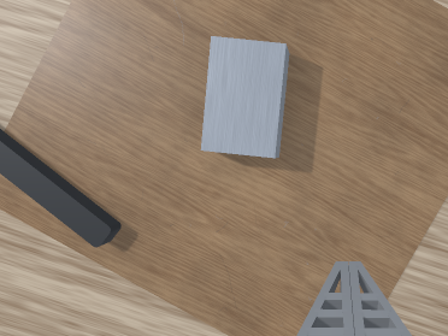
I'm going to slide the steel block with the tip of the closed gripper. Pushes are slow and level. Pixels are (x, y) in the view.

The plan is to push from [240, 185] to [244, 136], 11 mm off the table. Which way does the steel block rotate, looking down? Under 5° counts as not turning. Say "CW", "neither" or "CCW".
neither

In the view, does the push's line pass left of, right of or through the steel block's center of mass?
Through it

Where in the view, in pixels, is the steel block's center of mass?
[246, 99]
